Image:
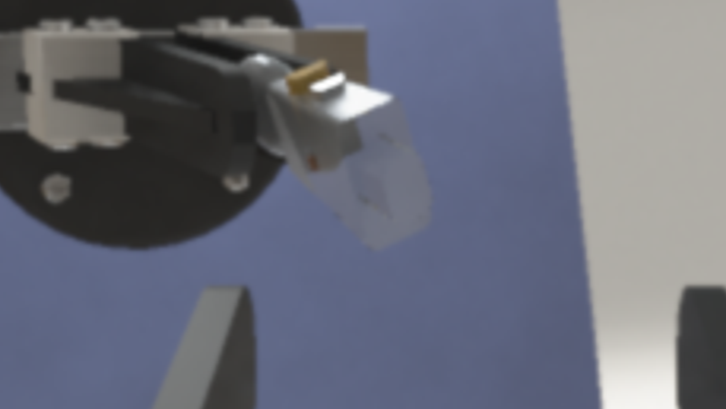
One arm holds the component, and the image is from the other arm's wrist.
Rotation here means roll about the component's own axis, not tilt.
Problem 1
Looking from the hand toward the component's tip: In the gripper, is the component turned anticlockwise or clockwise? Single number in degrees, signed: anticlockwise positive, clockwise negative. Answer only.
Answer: -19
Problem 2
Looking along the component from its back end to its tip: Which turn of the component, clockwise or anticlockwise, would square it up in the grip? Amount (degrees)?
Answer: Anticlockwise, 19 degrees
